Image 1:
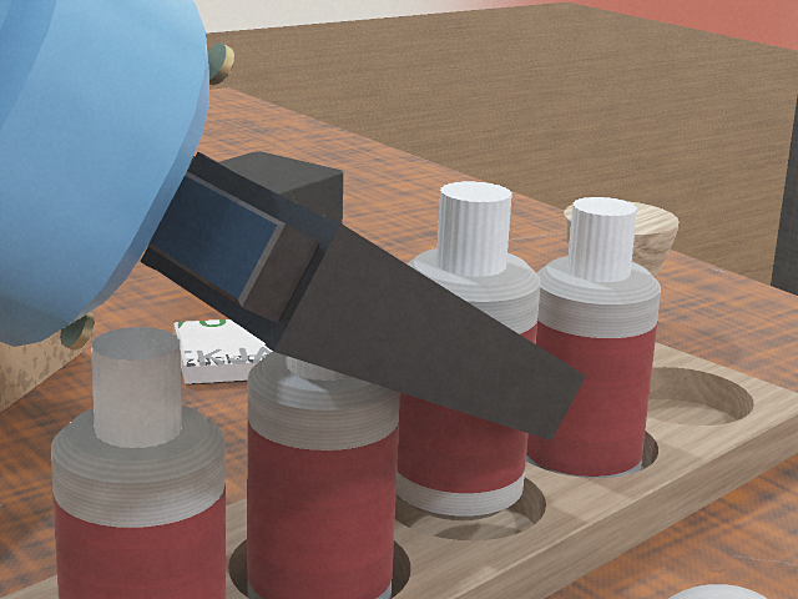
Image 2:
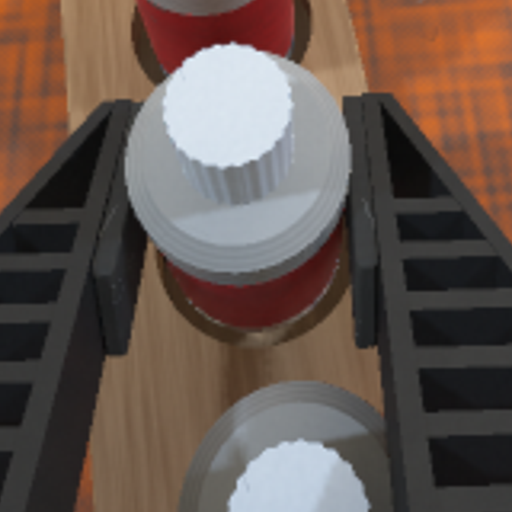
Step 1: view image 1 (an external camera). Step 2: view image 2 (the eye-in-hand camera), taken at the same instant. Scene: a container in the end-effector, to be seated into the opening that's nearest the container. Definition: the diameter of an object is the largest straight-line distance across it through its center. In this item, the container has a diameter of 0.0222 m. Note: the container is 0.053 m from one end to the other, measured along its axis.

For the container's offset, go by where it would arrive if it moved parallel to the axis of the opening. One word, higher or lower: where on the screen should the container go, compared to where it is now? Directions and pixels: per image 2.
higher
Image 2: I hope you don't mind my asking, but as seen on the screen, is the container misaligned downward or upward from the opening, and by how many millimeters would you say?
Downward, 1.6 mm
